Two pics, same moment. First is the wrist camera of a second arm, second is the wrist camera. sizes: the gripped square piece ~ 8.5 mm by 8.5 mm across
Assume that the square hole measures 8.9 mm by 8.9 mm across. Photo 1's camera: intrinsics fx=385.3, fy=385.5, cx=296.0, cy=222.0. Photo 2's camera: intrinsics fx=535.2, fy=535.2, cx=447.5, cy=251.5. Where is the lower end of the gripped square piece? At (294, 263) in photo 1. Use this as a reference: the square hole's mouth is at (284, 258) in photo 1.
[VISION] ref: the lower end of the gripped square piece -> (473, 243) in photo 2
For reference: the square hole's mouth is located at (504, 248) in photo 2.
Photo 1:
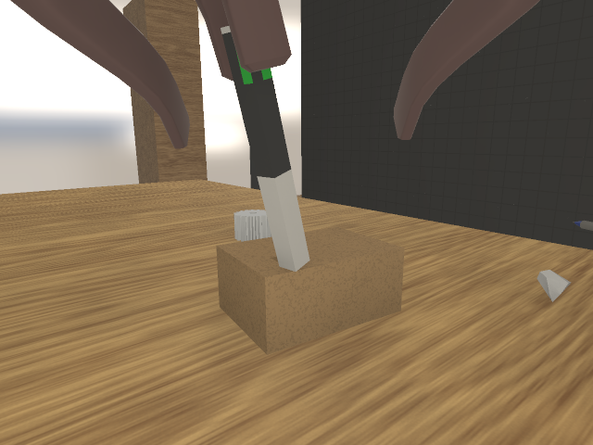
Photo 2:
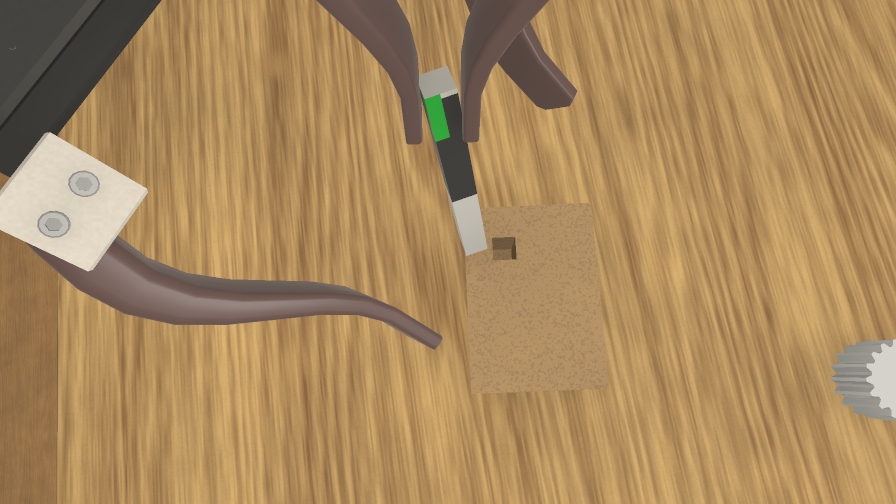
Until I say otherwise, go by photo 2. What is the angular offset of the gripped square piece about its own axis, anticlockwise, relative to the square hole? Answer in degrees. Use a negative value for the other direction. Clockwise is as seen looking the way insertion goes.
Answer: 16.6

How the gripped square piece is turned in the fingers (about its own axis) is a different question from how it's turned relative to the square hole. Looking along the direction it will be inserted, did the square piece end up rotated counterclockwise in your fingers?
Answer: Yes

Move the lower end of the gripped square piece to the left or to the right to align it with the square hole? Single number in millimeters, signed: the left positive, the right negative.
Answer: -12

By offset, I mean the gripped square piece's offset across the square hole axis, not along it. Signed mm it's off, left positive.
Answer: 12 mm

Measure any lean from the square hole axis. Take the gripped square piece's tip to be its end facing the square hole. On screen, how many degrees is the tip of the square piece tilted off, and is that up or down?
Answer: 15.7°, down

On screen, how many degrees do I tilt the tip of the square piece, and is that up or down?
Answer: 15.7°, up

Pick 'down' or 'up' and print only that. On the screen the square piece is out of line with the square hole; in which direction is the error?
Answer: up

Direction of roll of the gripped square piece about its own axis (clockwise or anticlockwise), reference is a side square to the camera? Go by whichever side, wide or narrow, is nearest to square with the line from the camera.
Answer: anticlockwise
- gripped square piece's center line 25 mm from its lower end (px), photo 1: (281, 204)
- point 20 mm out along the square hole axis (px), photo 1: (283, 210)
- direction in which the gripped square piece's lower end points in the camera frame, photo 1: [0.19, 0.88, 0.43]
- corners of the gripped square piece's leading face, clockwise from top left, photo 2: (459, 237), (480, 230), (487, 248), (466, 255)
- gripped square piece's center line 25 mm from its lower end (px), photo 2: (465, 208)
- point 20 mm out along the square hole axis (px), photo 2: (507, 235)
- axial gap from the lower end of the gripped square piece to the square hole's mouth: 2 mm
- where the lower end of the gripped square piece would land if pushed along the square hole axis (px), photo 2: (473, 244)
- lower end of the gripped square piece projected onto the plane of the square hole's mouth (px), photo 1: (294, 267)

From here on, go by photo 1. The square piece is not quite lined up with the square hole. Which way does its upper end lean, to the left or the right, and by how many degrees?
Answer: To the left, 10.7°

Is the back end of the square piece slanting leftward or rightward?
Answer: It slants leftward.
